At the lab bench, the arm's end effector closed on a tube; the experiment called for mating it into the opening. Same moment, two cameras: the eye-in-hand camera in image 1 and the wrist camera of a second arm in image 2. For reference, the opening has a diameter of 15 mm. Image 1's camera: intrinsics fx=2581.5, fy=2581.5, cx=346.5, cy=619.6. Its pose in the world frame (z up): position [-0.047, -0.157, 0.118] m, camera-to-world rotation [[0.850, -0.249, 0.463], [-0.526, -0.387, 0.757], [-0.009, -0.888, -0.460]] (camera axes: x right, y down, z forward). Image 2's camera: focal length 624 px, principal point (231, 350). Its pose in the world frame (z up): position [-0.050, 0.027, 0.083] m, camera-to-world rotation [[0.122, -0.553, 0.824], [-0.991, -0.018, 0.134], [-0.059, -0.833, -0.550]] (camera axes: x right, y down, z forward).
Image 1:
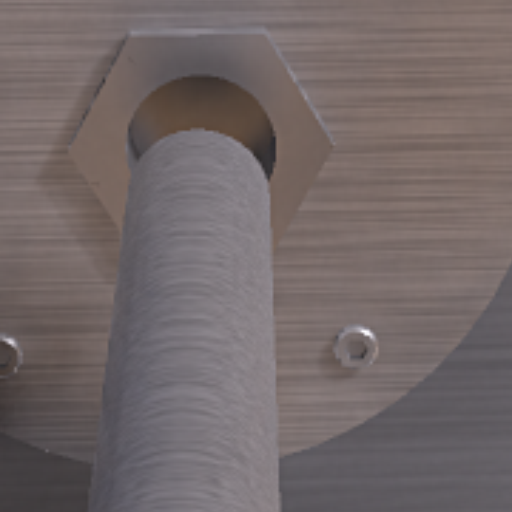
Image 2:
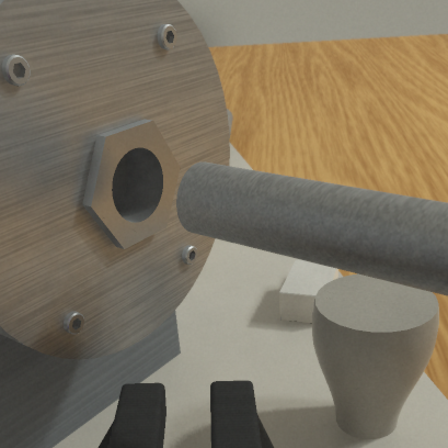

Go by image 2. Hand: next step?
It's lined up and straight, so guide it straight in.

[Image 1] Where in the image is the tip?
(198, 199)

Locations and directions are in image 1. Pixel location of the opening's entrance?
(201, 149)

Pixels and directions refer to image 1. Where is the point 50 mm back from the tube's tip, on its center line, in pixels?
(189, 403)

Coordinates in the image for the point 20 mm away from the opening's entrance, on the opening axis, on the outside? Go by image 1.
(198, 213)

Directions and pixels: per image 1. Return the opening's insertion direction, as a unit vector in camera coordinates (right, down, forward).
[-0.04, -0.46, 0.89]

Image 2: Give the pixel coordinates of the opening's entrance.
(138, 185)

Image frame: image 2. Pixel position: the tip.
(199, 198)

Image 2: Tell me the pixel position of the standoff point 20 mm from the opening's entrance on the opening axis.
(215, 201)

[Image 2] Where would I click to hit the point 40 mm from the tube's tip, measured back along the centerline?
(395, 238)

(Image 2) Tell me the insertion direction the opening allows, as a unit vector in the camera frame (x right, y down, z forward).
[-0.80, -0.29, 0.52]

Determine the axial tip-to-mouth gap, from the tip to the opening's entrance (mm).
16 mm

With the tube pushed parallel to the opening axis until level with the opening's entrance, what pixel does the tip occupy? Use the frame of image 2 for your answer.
(138, 185)

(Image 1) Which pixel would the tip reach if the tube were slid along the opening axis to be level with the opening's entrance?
(200, 148)

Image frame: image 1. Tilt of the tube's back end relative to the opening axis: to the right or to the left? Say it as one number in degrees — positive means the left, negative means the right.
0.2
